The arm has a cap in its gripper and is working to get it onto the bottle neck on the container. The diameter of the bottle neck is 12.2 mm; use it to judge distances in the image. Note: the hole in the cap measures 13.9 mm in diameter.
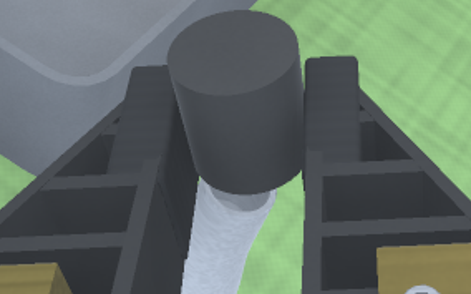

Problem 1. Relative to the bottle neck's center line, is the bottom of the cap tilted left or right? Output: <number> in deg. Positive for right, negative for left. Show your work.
Bottom at [252, 151]
10 mm back along its center line: [243, 103]
If it were straight, that would be at [271, 111]
The difference has a component of 28.8 px left
At about 7.05 px/mm, that's 28.8 / 7.05 = 4.1 mm
Its rear end leans asin(4.1 / 10) = 24° that way, so its bottom points right
Answer: +24
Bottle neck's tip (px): [240, 184]
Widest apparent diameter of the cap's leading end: 118 px
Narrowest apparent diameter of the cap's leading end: 84 px
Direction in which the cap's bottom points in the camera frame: [0.05, 0.70, 0.71]
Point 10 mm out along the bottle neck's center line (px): [257, 148]
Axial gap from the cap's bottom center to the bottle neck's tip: 8.8 mm
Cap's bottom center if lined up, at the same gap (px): [255, 153]
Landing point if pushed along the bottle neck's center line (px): [237, 183]
